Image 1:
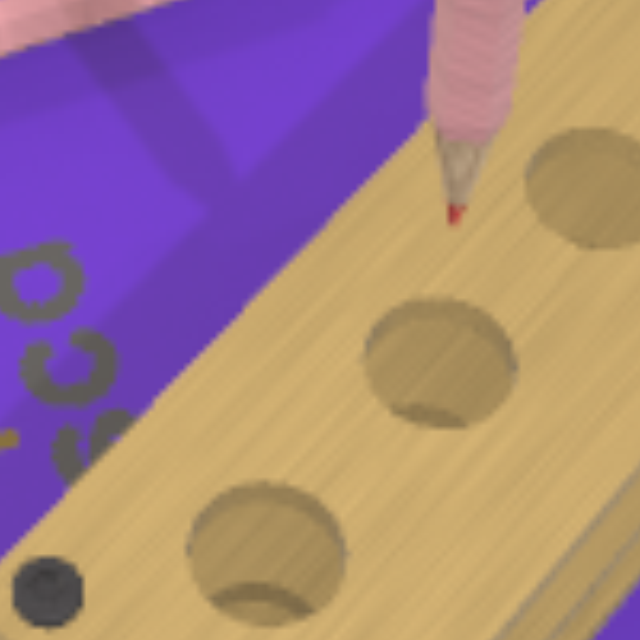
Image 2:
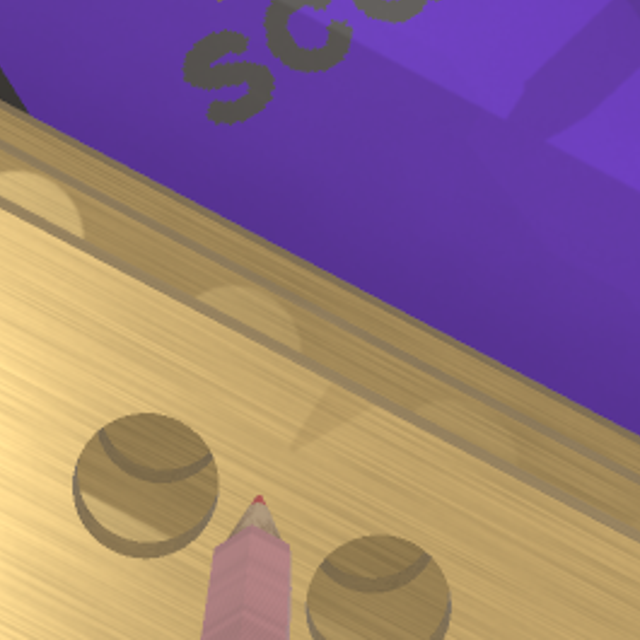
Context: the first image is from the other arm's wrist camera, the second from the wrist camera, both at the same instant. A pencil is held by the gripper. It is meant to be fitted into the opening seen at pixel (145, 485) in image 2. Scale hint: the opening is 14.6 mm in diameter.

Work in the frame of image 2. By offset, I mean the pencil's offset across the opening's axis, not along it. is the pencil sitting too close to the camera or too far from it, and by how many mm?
too close to the camera, 3 mm
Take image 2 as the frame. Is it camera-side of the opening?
Yes.
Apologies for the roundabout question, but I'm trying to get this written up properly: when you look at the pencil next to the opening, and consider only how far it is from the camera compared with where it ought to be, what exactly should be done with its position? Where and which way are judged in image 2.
Move it farther from the camera
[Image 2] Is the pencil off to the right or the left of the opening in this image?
The right
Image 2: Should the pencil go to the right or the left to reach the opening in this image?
The left
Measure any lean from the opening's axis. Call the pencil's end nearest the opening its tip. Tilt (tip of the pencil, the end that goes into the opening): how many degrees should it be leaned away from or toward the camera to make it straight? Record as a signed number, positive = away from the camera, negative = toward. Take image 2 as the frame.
-2°
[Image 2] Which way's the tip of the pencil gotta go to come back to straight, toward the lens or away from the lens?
Toward
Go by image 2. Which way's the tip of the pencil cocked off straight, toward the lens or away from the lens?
Away
